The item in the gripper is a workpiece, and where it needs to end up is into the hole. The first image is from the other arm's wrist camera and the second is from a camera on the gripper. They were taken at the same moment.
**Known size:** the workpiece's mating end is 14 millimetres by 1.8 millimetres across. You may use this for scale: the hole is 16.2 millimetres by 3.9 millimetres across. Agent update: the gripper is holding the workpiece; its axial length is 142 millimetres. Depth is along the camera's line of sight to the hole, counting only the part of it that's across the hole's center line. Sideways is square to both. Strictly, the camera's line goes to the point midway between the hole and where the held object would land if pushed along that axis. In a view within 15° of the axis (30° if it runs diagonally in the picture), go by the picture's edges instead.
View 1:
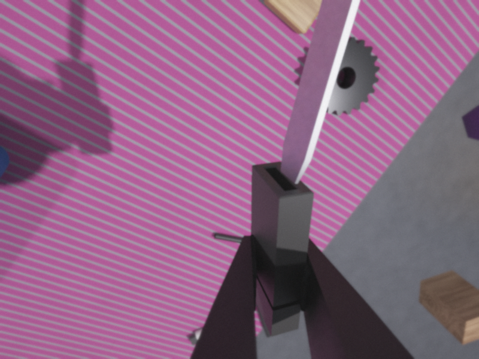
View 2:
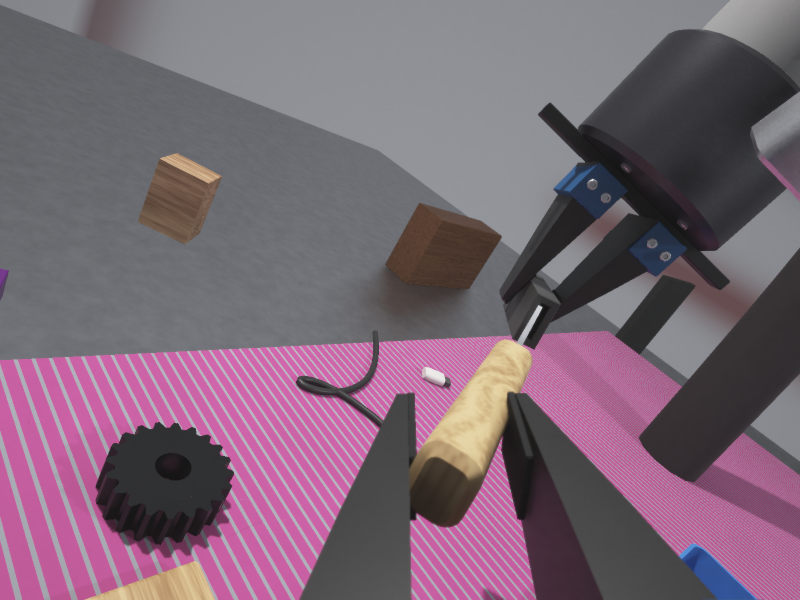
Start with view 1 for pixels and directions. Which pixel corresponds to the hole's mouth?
[280, 176]
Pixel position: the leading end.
[288, 177]
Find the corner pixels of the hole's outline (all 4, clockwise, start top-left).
[264, 167], [275, 165], [298, 188], [285, 190]
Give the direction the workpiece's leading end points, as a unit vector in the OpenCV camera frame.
[-0.21, 0.92, 0.33]
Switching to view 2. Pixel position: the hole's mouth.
[536, 322]
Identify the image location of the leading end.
[534, 316]
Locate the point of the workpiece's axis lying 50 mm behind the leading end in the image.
[516, 348]
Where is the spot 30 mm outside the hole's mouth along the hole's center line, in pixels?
[547, 345]
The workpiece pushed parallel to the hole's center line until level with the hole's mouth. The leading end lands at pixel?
[534, 316]
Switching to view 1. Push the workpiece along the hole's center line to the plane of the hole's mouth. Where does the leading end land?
[288, 178]
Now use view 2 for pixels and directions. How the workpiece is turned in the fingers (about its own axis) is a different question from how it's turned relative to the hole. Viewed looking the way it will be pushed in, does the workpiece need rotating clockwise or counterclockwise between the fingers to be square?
counterclockwise
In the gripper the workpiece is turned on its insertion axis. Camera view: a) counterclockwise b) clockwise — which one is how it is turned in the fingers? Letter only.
b
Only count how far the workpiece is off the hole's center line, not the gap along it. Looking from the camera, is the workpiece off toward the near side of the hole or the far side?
Near side
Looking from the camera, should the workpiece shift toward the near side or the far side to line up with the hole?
Far side
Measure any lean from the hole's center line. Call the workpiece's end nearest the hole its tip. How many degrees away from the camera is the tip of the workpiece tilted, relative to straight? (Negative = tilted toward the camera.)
9.3°
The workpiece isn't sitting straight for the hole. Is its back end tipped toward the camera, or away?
Toward
